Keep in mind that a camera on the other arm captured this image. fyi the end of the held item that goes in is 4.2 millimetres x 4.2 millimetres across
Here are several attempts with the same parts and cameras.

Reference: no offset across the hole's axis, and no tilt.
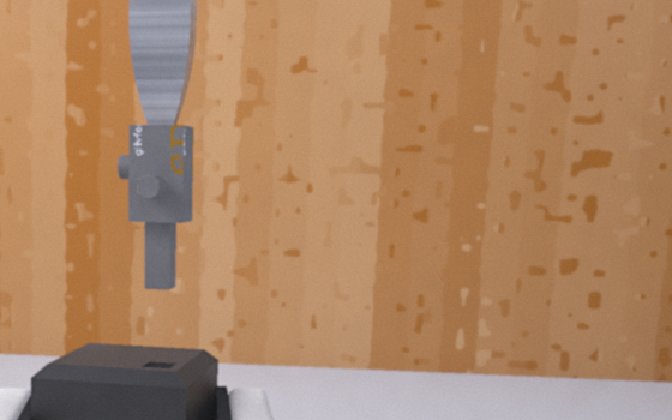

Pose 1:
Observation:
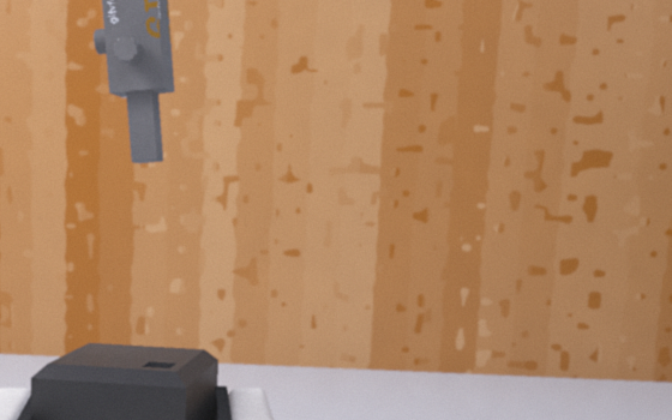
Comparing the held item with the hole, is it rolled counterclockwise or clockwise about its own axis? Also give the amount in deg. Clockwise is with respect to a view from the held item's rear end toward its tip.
0.0 degrees
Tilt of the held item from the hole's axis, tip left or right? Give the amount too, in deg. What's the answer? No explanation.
right, 4.9 degrees
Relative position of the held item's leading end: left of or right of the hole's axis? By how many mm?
left, 2 mm
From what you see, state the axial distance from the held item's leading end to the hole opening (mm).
33 mm

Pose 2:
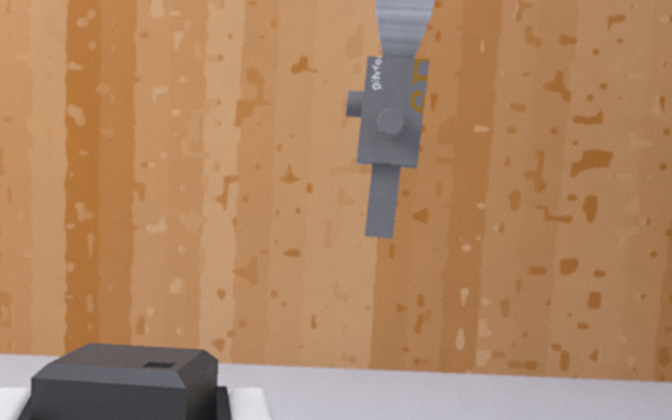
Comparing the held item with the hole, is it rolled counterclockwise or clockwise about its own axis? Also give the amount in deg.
counterclockwise, 2.2 degrees
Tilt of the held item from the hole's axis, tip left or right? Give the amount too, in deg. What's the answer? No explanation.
left, 3.9 degrees
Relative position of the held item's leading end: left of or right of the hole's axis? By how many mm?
right, 34 mm
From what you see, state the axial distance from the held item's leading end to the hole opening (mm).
22 mm

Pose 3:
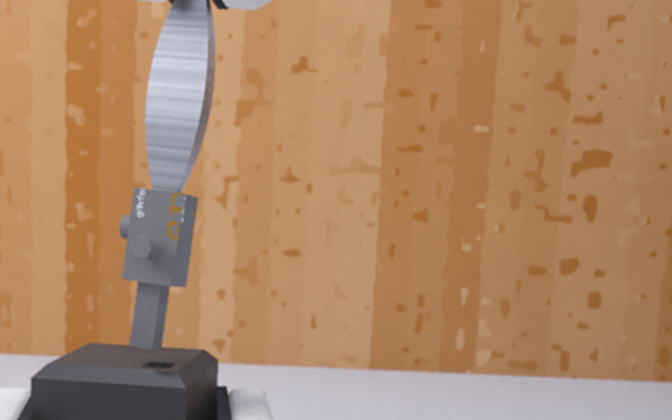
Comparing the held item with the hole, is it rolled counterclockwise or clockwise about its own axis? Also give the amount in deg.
clockwise, 7.4 degrees
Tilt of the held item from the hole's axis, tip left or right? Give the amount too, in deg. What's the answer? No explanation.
left, 7.3 degrees
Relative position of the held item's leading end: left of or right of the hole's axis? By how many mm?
left, 2 mm
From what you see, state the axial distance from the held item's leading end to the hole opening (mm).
3 mm

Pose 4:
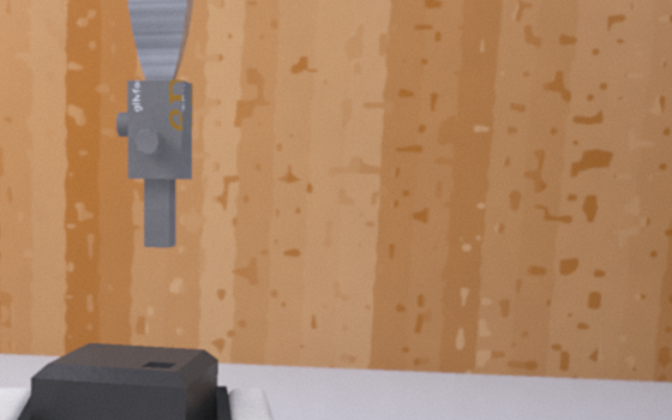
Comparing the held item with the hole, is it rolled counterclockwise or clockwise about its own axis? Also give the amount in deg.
0.0 degrees
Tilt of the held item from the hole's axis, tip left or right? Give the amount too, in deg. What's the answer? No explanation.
right, 0.4 degrees
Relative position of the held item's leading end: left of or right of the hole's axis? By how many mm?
0 mm
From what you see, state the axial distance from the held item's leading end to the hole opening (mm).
20 mm
